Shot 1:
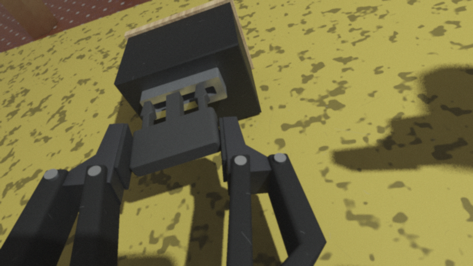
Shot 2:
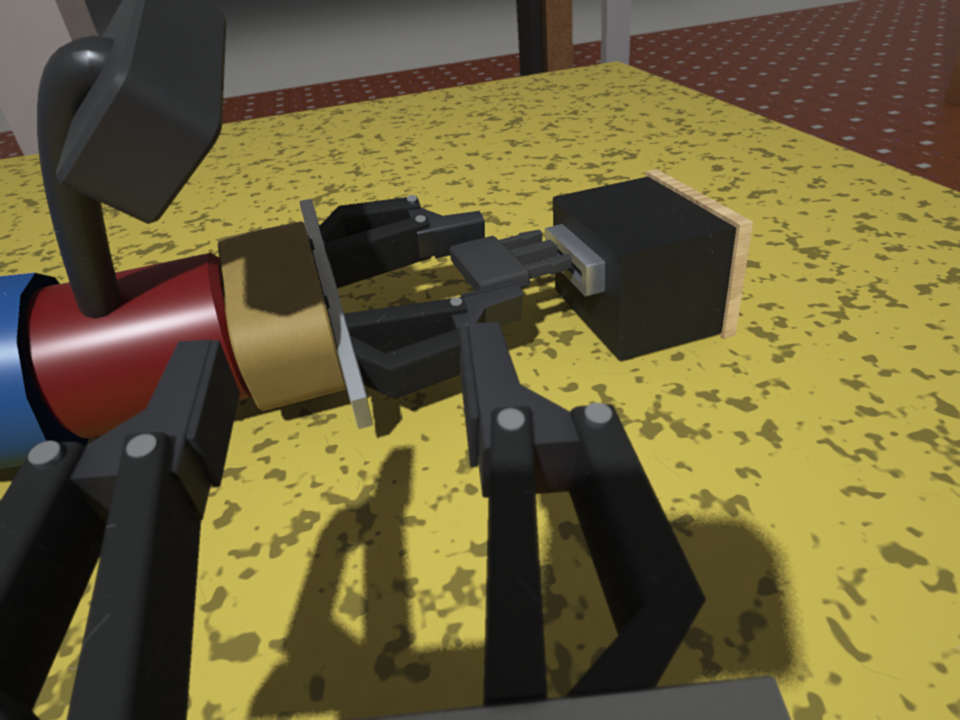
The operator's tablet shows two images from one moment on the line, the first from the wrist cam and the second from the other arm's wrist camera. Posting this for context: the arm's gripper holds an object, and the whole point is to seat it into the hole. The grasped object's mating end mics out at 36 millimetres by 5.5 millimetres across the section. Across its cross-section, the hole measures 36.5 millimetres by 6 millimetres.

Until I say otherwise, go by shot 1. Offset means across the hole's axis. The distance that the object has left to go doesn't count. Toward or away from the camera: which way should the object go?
Away from the camera
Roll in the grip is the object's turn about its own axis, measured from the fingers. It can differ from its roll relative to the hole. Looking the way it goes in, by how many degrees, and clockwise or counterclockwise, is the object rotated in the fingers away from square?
It's rotated 16° counterclockwise away from square.
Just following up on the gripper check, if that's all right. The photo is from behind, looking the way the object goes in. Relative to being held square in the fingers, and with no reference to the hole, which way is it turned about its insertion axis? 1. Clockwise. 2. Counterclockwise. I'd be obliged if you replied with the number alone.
2
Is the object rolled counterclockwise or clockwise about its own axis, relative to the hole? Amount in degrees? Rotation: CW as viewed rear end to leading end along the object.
Clockwise, 1°
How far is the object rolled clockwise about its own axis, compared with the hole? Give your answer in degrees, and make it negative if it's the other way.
1
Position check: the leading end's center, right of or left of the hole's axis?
Left
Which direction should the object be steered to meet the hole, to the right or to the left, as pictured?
It should be steered to the right.
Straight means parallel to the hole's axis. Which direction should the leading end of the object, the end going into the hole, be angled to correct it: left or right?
right
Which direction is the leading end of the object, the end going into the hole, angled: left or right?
left
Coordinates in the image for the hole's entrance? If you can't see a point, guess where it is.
(183, 99)
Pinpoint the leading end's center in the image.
(174, 96)
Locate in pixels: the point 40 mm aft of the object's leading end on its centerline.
(175, 154)
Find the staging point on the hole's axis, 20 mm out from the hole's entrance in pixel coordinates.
(182, 125)
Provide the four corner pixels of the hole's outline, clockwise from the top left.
(150, 105), (213, 85), (217, 94), (156, 112)
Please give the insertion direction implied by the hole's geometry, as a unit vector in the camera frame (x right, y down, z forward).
[-0.10, -0.72, 0.69]
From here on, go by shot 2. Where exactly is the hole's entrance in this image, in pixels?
(564, 260)
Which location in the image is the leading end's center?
(554, 247)
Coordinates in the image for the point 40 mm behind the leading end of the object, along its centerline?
(471, 270)
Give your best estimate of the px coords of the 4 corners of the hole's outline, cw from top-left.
(548, 239), (581, 271), (581, 283), (549, 251)
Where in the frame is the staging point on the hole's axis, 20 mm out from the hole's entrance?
(523, 270)
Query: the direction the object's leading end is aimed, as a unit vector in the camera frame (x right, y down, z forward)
[0.93, -0.28, 0.24]
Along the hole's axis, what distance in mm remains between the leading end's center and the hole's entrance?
3.7 mm
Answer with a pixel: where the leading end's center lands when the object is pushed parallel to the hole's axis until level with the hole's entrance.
(562, 246)
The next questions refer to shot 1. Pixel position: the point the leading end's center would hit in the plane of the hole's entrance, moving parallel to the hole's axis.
(175, 92)
